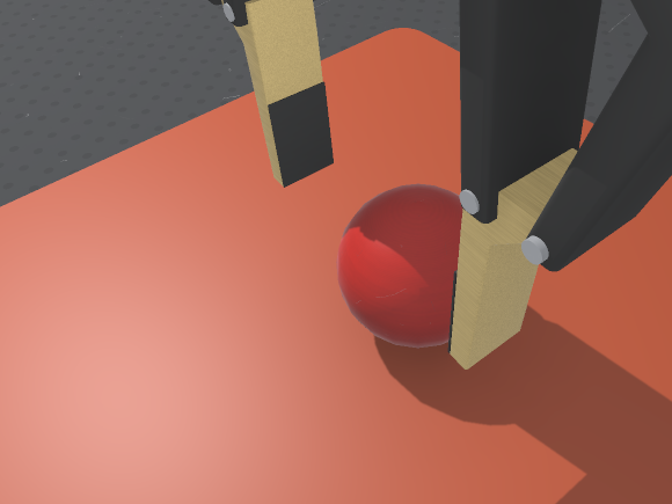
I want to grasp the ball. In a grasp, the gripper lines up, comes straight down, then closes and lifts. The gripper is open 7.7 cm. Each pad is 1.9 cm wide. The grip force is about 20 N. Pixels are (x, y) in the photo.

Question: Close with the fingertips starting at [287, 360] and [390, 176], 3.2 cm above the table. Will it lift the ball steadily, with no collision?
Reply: No
